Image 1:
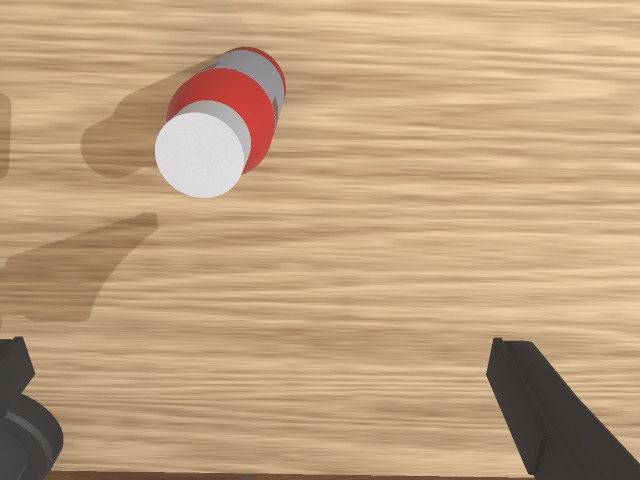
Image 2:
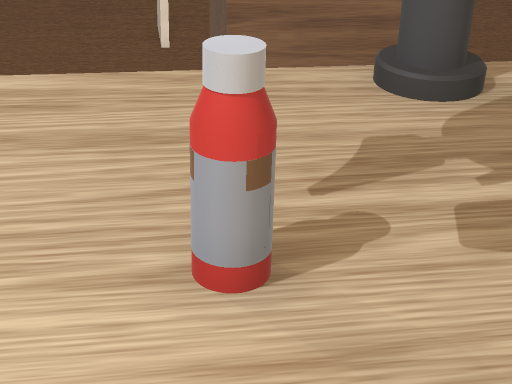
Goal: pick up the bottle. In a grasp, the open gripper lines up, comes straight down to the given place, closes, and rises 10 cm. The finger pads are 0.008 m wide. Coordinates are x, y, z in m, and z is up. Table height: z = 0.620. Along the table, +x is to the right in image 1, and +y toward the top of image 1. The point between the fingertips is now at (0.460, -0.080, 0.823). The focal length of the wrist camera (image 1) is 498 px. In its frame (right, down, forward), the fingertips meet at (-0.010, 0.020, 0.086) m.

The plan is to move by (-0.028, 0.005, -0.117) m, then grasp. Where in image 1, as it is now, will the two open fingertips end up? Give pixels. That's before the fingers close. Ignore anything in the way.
(113, 138) and (322, 139)

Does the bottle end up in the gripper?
Yes
